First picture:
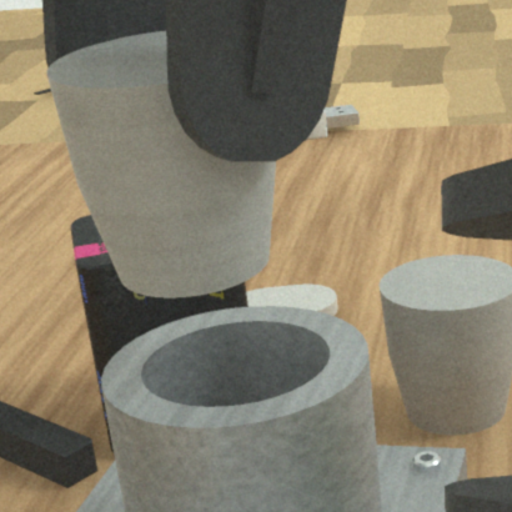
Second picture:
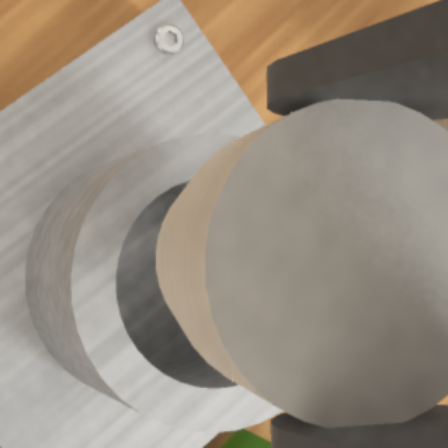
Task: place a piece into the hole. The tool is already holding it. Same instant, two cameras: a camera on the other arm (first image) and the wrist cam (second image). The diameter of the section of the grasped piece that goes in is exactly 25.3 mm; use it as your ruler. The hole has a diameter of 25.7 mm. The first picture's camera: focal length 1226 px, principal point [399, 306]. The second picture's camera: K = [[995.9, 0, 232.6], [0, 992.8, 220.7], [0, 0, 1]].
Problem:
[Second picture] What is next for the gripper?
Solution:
Swing the piece's tail end 2.2° away from the viewer, pivoting on its leading end. Move the piece 3 mm toward the bottom of the picture and 3 mm away from the viewer. Then slide it straight in.
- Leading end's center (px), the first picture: [195, 264]
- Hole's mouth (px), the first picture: [236, 361]
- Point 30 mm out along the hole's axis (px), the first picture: [207, 148]
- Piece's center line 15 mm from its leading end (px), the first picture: [176, 157]
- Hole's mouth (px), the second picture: [219, 282]
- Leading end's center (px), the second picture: [244, 258]
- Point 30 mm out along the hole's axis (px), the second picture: [333, 290]
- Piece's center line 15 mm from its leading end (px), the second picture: [300, 260]
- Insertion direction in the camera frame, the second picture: [-0.37, 0.03, 0.93]
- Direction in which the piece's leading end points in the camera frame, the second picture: [-0.33, 0.02, 0.94]
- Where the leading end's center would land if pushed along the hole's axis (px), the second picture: [200, 257]
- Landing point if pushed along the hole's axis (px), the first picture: [209, 360]

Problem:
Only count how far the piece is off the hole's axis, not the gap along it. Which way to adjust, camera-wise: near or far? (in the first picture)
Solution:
Near.

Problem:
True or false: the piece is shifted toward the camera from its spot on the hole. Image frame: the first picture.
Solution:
False
